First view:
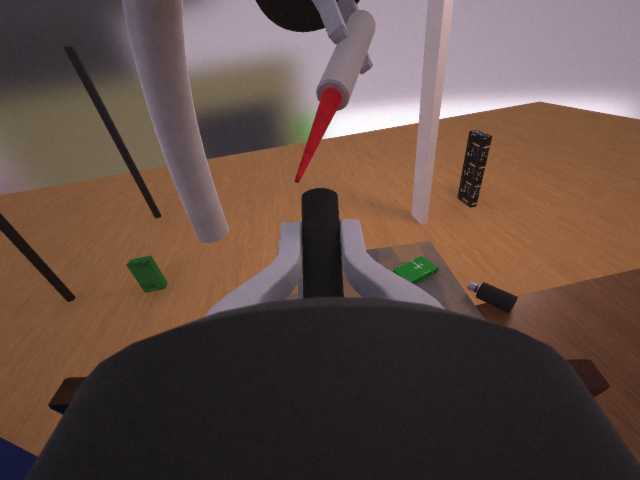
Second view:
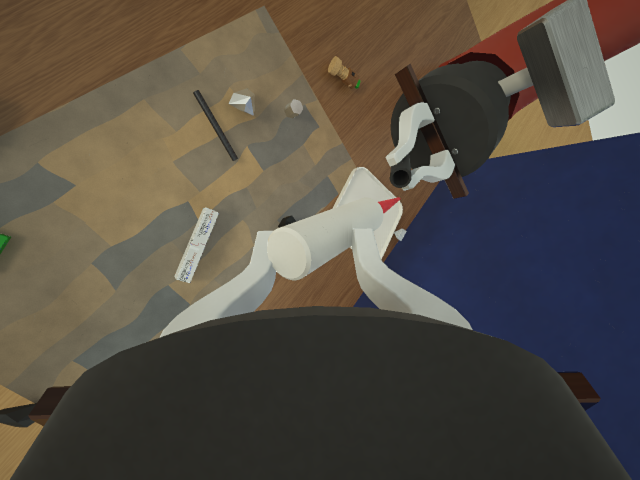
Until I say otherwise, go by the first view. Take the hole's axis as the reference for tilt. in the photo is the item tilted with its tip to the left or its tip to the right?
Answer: left
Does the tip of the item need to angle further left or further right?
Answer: Further right
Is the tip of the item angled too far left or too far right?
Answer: Too far left
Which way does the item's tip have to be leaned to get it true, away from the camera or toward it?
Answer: Away
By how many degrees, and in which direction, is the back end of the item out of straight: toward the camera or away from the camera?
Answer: 8°, away from the camera
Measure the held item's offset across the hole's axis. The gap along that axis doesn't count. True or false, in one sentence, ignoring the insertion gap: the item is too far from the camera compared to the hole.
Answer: True, it is too far from the camera.
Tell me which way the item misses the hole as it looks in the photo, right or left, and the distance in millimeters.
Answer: Left, 8.7 millimeters
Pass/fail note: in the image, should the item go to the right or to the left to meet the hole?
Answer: To the right
